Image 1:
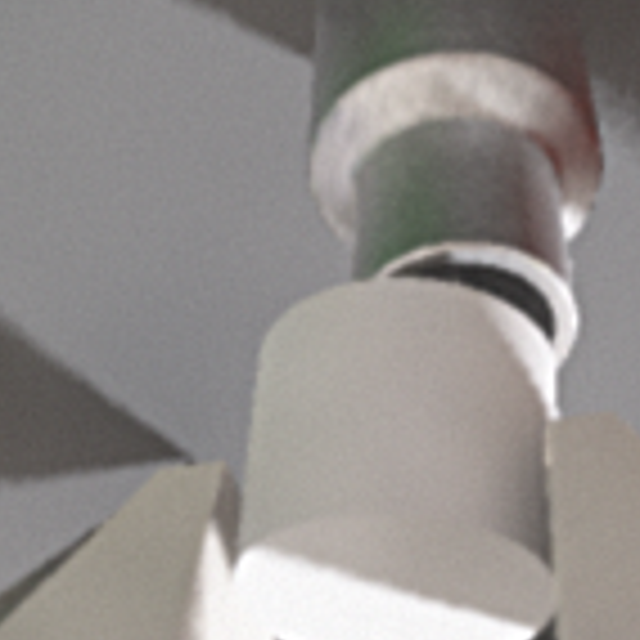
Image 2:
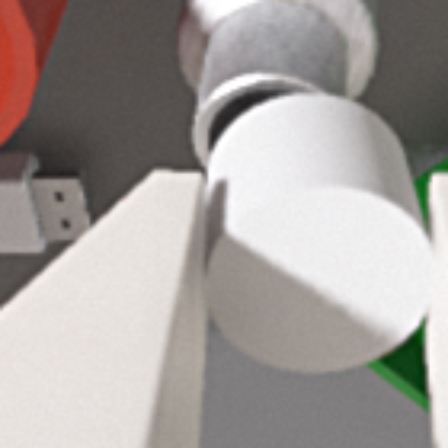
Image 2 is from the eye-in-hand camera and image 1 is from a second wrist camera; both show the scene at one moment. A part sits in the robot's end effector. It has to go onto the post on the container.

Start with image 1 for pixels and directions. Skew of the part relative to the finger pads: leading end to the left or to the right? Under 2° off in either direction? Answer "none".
right
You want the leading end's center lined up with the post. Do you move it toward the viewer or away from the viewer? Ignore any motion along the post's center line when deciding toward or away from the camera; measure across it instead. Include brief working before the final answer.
Image 1: leading end at [407, 368], post at [463, 331]
Image 2: leading end at [307, 181], post at [271, 141]
Let g be the gap along the axis, d the offset away from image 1's camera, and s the offset to the right in image 1
s ≈ -4.6 mm
In image 1 it looks 2.7 mm out along the axis: 0.69 g + 0.72 d + 0.02 s = 2.7
In image 2 it looks 4.5 mm out along the axis: 0.6 g - 0.8 d - 0.07 s = 4.5
Solving: g = 5.3 mm, d = -1.2 mm
So: away
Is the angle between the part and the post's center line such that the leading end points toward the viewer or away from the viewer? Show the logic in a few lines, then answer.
If it were straight, the part would be seen about 45° from end-on
It's seen about 54° from end-on
Its back end leans 54 - 45 = 9° away from the viewer, so its leading end points toward the viewer
So: toward
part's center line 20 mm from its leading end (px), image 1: [396, 587]
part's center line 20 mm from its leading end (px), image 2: [320, 280]
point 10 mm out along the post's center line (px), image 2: [267, 194]
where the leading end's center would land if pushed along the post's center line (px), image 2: [308, 154]
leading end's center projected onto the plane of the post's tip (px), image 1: [406, 322]
